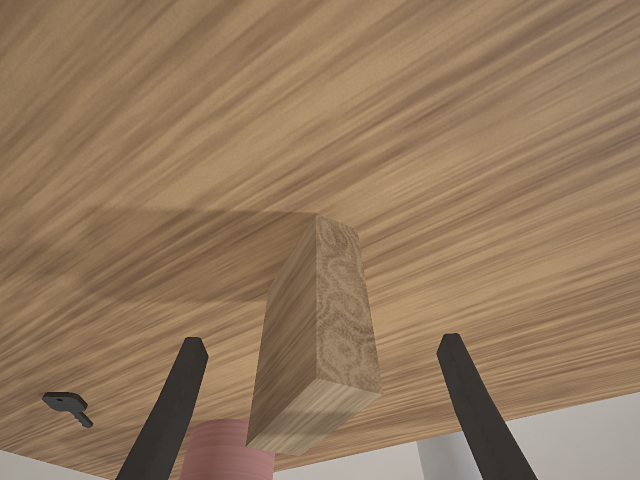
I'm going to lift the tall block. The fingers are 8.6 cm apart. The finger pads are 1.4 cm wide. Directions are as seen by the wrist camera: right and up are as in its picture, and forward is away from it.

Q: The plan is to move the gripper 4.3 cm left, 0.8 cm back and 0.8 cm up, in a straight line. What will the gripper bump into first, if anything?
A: The tall block

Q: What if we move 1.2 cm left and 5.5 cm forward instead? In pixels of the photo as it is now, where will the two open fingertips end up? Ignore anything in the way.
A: (218, 313) and (379, 311)

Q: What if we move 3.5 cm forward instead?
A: (231, 323) and (412, 320)
